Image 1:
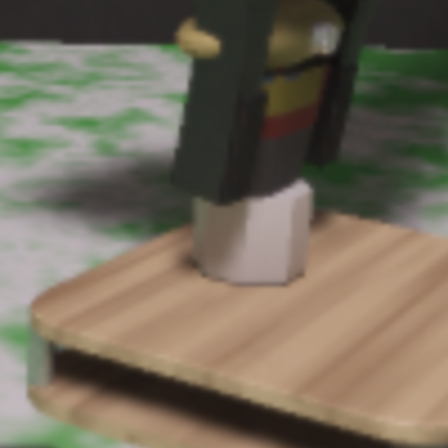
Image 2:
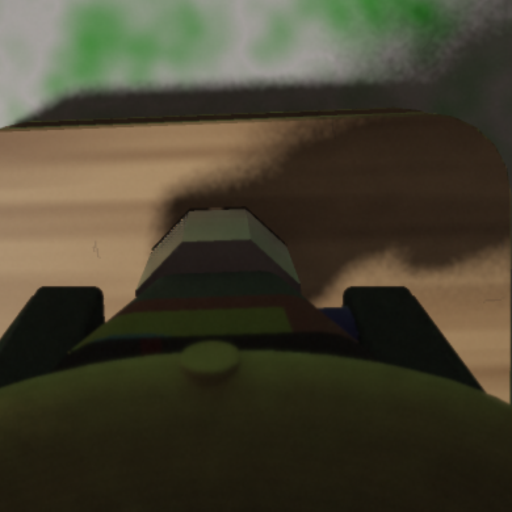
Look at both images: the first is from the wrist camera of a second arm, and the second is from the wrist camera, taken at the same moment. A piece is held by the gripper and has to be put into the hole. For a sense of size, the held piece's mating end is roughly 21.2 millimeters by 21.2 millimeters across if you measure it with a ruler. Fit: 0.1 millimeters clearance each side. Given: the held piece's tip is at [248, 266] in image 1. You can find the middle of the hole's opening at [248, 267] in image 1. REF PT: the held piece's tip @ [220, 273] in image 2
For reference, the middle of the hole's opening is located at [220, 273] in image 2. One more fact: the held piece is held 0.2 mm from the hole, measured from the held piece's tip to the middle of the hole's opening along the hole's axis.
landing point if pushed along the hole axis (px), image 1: [248, 267]
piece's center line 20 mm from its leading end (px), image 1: [255, 169]
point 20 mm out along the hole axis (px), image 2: [219, 331]
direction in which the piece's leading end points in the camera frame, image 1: [-0.06, 0.98, 0.17]

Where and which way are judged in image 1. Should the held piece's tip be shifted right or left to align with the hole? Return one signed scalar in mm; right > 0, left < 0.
0.0
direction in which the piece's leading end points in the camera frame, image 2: [0.00, -0.08, 1.00]
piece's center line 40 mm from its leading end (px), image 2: [217, 438]
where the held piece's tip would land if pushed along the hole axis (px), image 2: [220, 273]

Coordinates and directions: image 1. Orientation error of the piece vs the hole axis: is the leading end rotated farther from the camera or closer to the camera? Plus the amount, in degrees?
0 degrees

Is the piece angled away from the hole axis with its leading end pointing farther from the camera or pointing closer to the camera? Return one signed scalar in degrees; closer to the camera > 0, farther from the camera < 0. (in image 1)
0
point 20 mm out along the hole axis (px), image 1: [255, 170]
